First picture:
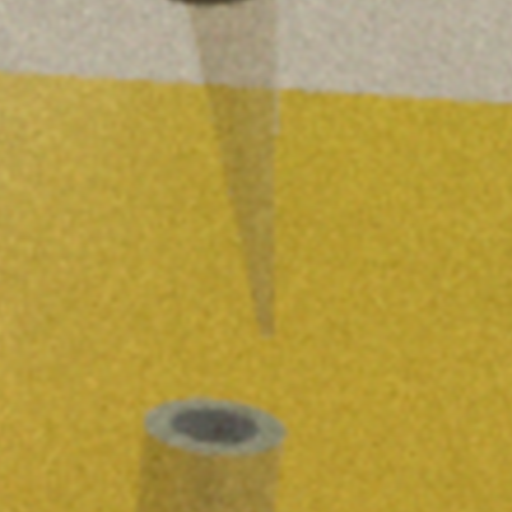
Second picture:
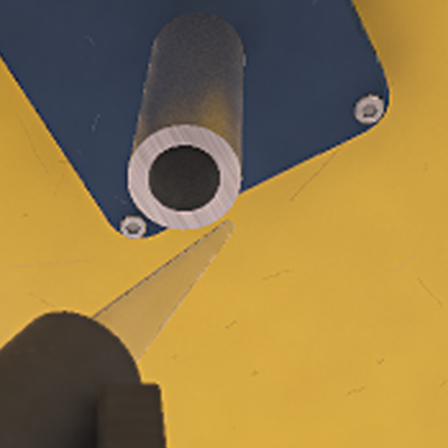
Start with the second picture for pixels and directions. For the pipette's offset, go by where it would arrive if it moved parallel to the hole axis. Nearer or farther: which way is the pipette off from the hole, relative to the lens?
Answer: Farther
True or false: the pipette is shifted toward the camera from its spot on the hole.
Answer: False
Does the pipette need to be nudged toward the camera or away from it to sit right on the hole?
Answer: Toward it
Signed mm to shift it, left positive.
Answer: 9 mm
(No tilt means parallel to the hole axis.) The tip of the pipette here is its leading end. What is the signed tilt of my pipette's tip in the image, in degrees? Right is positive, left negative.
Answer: 22°
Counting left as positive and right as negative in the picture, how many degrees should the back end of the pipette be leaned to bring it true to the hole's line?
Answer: -22°
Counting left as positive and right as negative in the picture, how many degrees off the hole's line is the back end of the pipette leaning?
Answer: 22°
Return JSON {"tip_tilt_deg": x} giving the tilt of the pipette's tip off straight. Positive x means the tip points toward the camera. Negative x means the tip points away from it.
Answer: {"tip_tilt_deg": -3}
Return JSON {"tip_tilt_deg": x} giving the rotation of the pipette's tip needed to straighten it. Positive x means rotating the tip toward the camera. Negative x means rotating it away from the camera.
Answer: {"tip_tilt_deg": 3}
